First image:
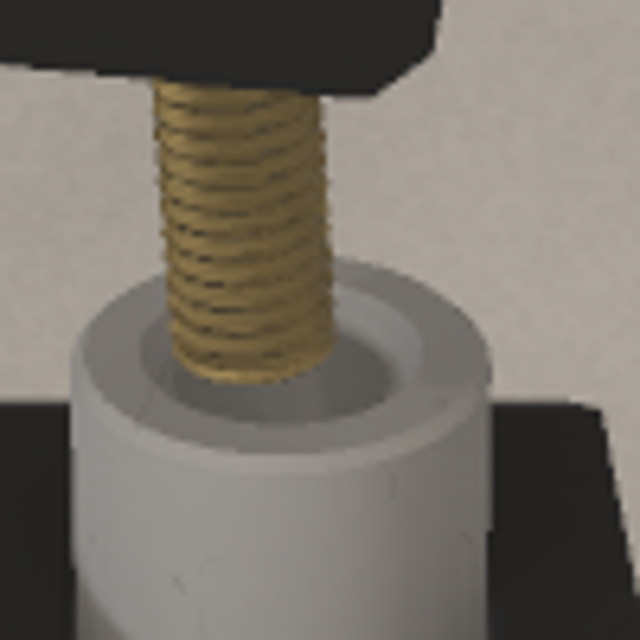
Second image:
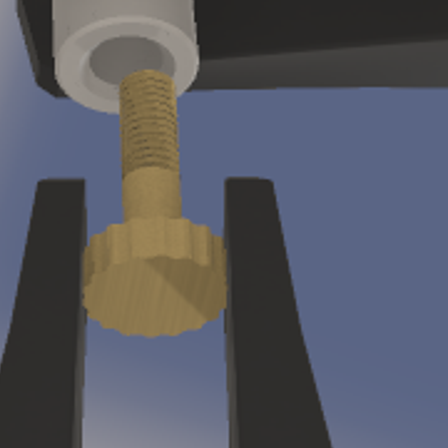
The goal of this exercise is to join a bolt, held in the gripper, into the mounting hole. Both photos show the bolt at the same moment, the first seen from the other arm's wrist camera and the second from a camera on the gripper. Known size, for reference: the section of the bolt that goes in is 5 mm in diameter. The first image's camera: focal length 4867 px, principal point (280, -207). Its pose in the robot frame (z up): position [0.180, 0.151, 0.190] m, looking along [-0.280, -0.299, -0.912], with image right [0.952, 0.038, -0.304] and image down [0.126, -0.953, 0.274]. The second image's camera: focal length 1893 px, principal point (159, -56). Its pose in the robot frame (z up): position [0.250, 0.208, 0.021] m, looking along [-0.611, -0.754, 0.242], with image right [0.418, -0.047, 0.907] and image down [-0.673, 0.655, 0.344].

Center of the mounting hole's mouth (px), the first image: (280, 350)
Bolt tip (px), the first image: (254, 346)
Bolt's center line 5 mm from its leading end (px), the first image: (243, 195)
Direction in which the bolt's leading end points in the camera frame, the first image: [0.06, 0.92, 0.39]
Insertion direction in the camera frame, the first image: [0.00, 0.91, 0.41]
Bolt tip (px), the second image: (147, 86)
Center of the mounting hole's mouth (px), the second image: (127, 69)
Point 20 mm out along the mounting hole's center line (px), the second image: (140, 256)
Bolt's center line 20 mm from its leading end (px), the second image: (155, 283)
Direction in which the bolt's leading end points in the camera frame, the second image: [-0.04, -0.73, 0.68]
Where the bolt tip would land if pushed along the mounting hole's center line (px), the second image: (146, 76)
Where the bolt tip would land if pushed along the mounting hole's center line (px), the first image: (254, 381)
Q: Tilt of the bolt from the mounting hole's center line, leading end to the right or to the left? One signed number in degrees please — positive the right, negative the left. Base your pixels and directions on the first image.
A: +3
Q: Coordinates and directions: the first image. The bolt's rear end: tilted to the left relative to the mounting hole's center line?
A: Yes
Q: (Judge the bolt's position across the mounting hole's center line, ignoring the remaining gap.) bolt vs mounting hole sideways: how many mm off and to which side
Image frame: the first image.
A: 1 mm, left
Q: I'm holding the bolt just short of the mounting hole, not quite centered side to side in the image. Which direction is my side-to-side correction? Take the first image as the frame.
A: Rightward.
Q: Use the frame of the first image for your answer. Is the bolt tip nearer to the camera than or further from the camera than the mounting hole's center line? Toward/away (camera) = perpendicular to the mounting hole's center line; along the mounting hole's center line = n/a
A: Nearer
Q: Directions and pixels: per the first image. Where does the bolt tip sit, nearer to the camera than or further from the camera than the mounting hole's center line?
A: Nearer
